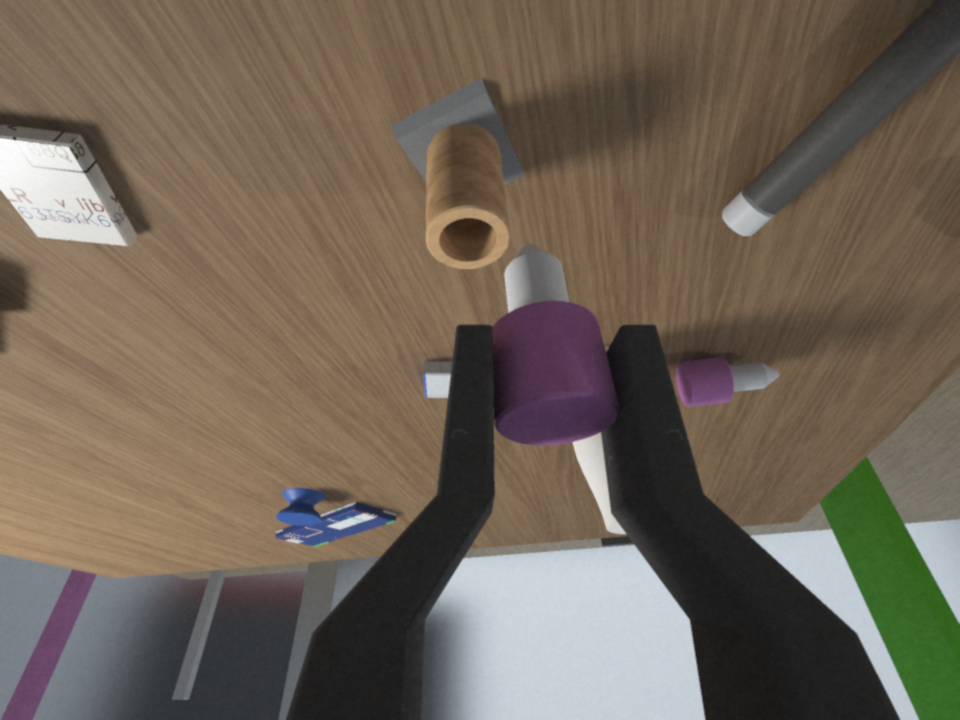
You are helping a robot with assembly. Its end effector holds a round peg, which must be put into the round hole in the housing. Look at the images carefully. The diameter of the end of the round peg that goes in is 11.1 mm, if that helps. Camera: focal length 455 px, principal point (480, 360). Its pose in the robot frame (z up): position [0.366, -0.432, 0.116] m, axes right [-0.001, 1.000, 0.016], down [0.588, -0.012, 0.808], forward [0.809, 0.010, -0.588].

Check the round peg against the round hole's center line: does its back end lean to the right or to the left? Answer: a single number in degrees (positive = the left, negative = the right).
0
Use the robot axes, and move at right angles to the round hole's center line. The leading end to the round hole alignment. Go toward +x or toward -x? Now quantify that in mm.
+x, 9.0 mm
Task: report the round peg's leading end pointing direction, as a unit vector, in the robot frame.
[-0.07, -0.04, -1.00]
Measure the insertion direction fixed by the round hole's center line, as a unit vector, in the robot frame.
[-0.08, -0.04, -1.00]
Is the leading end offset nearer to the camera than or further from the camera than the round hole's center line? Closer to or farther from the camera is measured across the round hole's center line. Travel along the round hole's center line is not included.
nearer
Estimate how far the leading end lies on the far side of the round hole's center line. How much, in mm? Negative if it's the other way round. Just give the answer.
-7.7
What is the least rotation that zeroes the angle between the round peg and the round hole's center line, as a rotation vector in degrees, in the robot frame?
[0, 0, 0]
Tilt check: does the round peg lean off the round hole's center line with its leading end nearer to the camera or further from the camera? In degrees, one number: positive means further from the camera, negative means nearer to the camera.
0
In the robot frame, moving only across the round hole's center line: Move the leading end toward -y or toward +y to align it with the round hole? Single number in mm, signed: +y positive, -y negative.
-11.9
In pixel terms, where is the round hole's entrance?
(468, 241)
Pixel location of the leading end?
(529, 248)
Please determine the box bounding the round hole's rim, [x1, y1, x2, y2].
[439, 218, 497, 261]
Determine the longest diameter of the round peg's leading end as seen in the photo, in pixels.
14 px
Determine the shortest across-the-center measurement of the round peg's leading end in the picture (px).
10 px
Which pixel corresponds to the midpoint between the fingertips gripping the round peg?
(548, 353)
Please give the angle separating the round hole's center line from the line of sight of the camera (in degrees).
44°
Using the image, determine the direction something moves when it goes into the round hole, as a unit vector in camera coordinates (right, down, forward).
[-0.05, -0.85, 0.52]
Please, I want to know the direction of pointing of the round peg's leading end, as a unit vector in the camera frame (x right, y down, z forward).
[-0.06, -0.85, 0.53]
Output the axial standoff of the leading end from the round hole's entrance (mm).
12.1 mm
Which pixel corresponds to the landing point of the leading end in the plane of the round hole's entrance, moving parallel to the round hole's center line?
(523, 207)
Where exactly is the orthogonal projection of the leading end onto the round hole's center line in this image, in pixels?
(470, 280)
